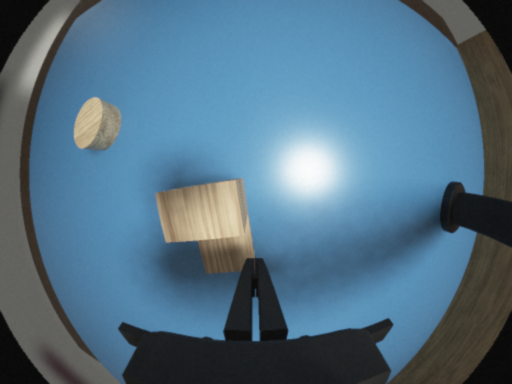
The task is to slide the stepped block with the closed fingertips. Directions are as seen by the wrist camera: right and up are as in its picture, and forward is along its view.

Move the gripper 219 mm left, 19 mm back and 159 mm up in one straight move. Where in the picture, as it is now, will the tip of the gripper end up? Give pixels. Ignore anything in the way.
[71, 105]

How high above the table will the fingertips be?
45 mm

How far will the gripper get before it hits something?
About 34 mm

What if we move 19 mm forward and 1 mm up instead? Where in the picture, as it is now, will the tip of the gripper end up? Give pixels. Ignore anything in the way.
[254, 256]

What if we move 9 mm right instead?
[266, 266]
